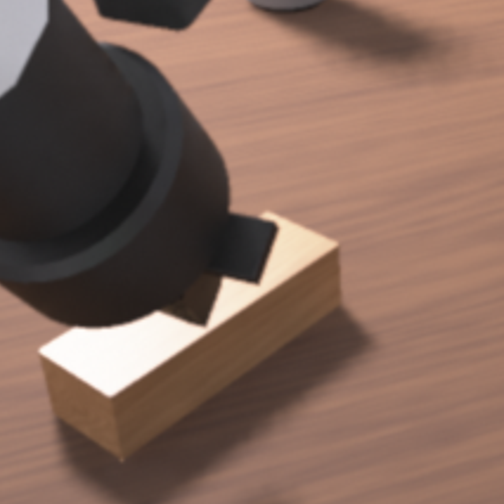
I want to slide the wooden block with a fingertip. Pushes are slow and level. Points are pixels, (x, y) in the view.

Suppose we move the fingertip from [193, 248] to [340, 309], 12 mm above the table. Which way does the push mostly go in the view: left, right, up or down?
right

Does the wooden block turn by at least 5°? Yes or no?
Yes
